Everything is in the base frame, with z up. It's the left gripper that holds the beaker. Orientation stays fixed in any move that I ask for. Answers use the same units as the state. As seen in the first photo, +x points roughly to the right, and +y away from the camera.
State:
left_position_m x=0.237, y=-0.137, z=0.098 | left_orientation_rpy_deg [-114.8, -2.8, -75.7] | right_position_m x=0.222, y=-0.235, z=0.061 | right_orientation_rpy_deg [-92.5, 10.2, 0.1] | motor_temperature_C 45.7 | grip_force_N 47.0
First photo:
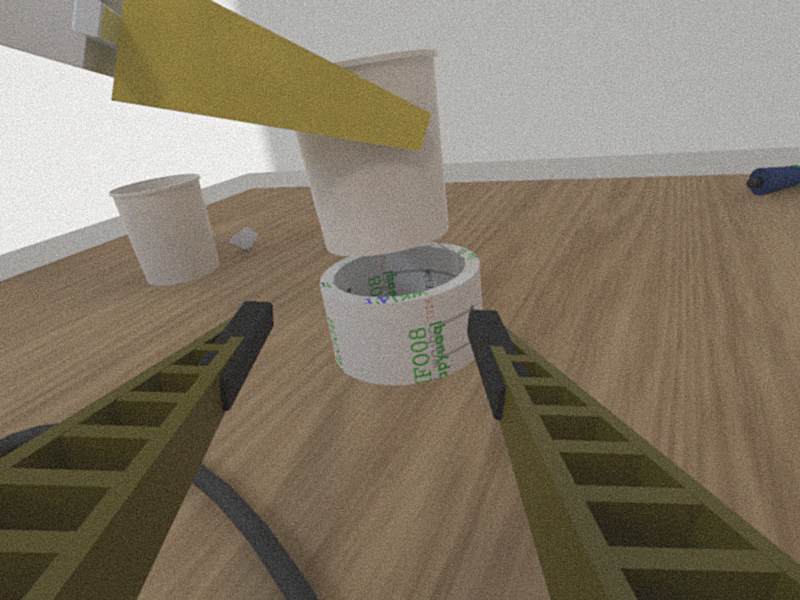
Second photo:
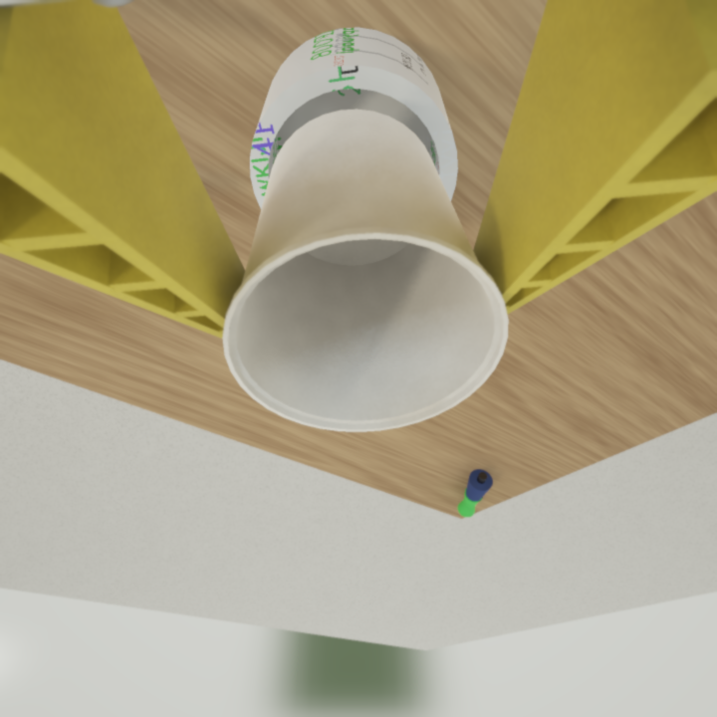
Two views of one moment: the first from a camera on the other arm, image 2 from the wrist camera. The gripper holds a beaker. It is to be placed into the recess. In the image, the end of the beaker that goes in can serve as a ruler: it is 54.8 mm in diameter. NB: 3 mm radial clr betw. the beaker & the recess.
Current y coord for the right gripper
-0.235 m
